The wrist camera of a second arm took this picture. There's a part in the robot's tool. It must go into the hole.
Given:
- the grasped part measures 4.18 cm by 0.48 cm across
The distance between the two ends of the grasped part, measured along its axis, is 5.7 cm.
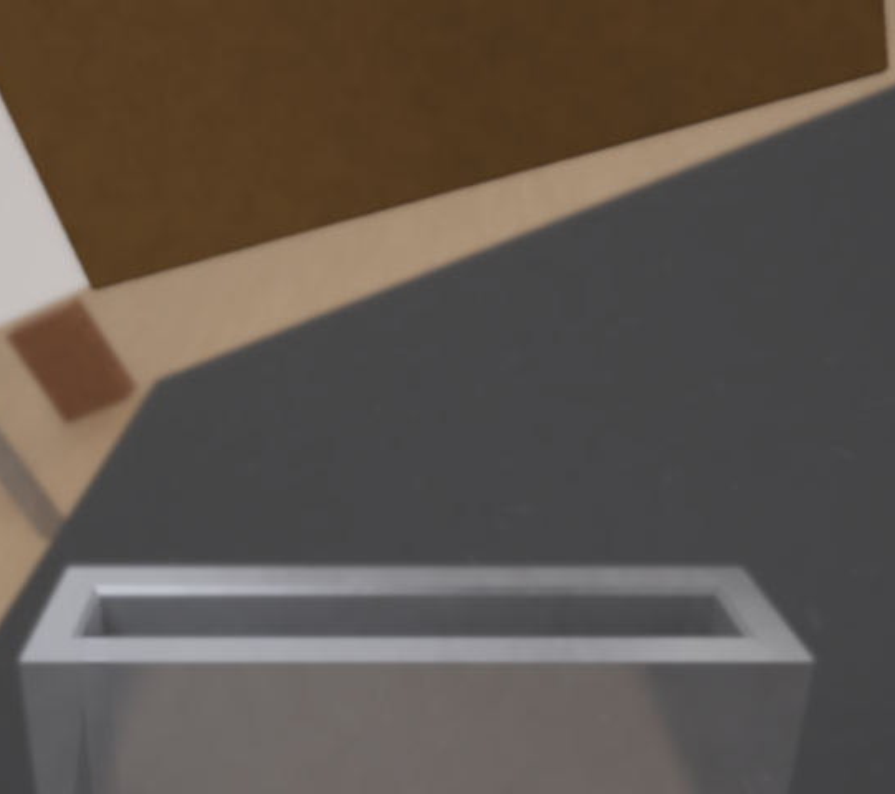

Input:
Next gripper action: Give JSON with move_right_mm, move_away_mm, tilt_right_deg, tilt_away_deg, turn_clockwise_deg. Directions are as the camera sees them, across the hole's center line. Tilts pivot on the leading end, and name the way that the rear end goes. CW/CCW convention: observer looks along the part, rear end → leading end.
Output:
{"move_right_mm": -1.3, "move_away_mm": 1.9, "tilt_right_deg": 18, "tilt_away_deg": 8, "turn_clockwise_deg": -10}
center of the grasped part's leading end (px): [447, 181]
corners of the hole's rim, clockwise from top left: [99, 589], [716, 589], [747, 633], [79, 633]
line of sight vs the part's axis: 75°
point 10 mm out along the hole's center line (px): [414, 472]
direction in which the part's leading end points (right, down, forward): [0.31, 0.85, 0.43]
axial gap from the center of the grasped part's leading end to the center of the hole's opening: 28.0 mm
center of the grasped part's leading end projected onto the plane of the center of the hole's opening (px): [430, 628]
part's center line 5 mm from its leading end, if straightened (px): [450, 83]
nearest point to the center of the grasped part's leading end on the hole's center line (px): [423, 176]
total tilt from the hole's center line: 19°
